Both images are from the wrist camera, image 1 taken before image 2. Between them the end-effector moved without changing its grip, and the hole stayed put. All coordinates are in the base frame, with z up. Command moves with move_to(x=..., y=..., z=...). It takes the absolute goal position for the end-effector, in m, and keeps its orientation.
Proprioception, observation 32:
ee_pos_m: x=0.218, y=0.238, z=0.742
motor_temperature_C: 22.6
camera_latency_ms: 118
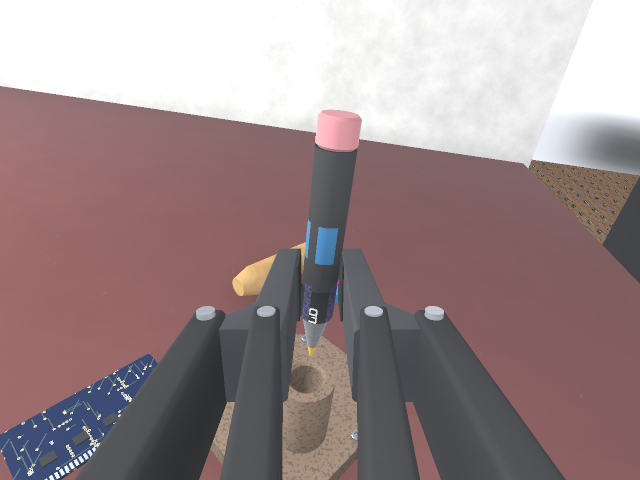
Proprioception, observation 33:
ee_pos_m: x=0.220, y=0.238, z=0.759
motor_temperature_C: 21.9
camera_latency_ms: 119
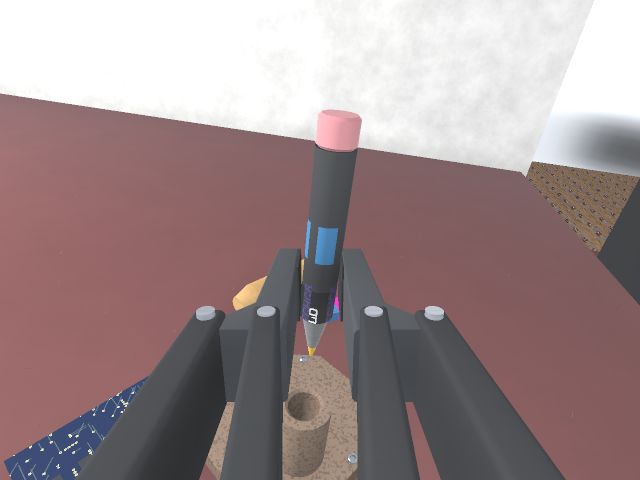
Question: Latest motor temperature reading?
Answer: 21.9 C
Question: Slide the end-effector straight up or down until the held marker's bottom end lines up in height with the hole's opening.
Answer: move_to(x=0.220, y=0.238, z=0.726)
